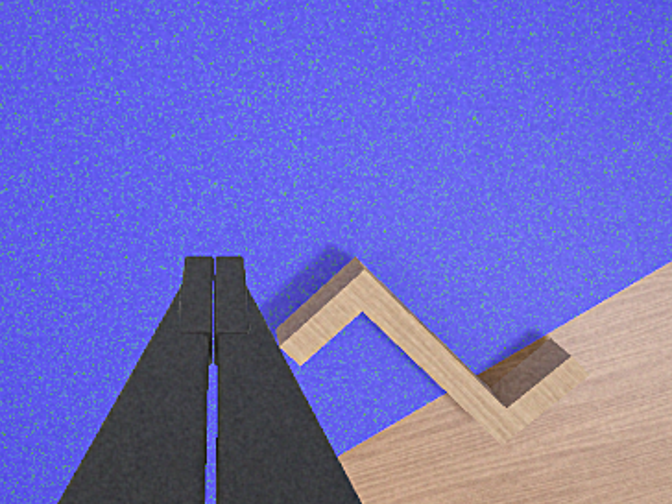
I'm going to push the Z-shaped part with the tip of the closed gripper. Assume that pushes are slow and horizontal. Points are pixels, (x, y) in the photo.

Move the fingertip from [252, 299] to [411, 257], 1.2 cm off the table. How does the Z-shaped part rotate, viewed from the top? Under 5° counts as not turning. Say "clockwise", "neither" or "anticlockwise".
clockwise
